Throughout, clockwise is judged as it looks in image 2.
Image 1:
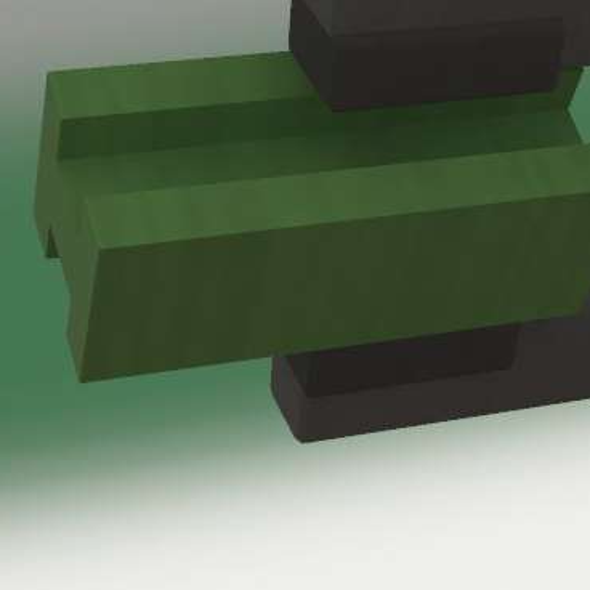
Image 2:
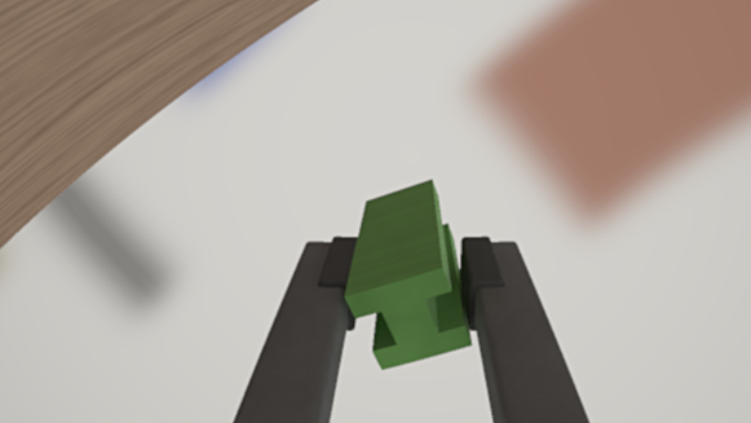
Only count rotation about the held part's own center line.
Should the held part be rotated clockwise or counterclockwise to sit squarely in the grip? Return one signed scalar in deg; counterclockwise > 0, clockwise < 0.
-20

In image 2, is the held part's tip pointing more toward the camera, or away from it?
Away
